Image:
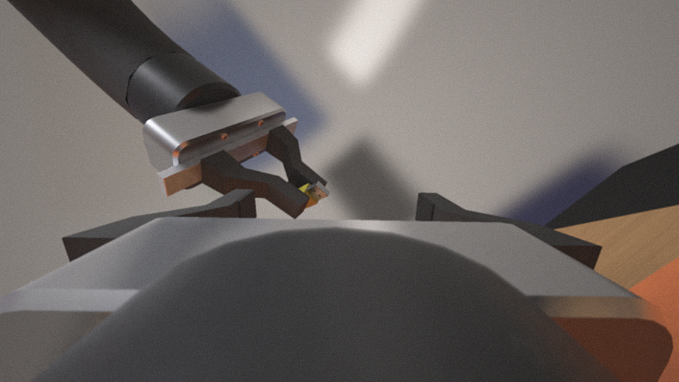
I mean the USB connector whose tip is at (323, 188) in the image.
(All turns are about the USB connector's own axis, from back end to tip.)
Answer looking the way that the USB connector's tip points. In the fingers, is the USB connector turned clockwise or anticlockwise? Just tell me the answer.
clockwise
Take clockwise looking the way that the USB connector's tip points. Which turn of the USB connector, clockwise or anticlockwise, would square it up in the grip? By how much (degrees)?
anticlockwise, 17°
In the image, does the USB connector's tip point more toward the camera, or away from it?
toward
